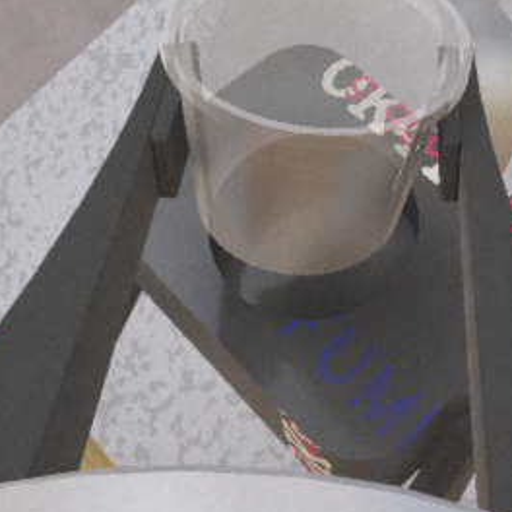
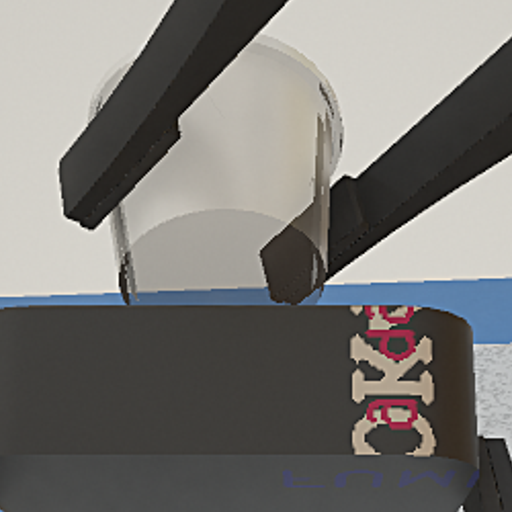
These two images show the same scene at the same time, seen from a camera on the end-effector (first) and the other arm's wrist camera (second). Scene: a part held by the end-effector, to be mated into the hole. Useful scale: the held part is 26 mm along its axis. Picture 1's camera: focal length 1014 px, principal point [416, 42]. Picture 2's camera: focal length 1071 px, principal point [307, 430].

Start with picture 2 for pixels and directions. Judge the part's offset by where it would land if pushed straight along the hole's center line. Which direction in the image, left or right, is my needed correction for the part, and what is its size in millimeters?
Left, 1 mm
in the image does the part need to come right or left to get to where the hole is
left
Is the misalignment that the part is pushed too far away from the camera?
No
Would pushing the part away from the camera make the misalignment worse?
No
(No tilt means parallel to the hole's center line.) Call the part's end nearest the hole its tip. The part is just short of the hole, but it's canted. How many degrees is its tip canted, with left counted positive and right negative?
-3°
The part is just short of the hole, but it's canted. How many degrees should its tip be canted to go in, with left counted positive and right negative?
+3°
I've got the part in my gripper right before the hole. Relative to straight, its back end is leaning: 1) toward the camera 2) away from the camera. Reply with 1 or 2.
2
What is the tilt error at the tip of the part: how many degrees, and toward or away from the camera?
16° toward the camera
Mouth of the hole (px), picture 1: [314, 220]
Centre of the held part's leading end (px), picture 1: [299, 196]
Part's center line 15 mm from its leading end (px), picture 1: [310, 104]
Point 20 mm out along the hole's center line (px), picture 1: [305, 137]
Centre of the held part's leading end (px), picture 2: [223, 282]
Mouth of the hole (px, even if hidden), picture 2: [214, 371]
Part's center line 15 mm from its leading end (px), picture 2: [218, 193]
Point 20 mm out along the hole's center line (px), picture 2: [218, 222]
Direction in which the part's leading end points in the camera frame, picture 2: [0.08, 0.84, -0.54]
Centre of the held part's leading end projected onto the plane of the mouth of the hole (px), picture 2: [221, 363]
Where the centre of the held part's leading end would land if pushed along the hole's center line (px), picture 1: [304, 236]
